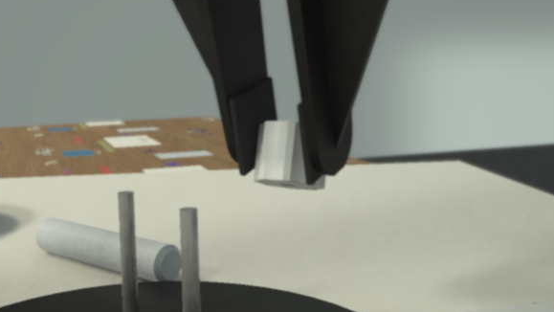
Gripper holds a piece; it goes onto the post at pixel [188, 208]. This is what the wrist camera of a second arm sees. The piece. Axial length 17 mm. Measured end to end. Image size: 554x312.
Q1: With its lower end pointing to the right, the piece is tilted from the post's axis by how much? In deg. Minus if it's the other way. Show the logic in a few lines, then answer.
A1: Lower end at [288, 185]
10 mm back along its center line: [292, 151]
If it were straight, that would be at [288, 151]
The difference has a component of 4.6 px to the right
At about 3.4 px/mm, that's 4.6 / 3.4 = 1.4 mm
Its upper end leans asin(1.4 / 10) = 8° that way, so its lower end points to the left
Answer: -8
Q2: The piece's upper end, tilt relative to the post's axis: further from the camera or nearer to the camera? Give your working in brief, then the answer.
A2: Lower end at [288, 185]
10 mm back along its center line: [292, 151]
If it were straight, that would be at [288, 151]
The difference has a component of 1.5 px further from the camera
At about 0.54 px/mm, that's 1.5 / 0.54 = 2.8 mm
Its upper end leans asin(2.8 / 10) = 16° that way, so its lower end points nearer to the camera
Answer: Further
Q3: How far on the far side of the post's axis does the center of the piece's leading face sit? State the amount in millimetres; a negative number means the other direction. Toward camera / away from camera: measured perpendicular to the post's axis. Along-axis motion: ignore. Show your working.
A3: Lower end at [288, 185], post at [188, 208]
Gap along the axis ≈ 3.2 mm
Pushed straight on, it lands at [288, 196]
Its miss has a component of 11.1 px further from the camera
Scale that way ≈ 0.74 px/mm
Offset = 11.1 / 0.74 = 15.0 mm
Answer: 15.0
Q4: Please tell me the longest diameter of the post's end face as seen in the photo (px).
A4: 18 px
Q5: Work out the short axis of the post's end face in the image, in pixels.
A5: 4 px
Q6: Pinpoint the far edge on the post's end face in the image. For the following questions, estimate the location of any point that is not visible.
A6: [189, 207]
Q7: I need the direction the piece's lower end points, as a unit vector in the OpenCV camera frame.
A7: [-0.12, 0.98, -0.15]
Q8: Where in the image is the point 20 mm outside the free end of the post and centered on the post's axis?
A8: [186, 137]
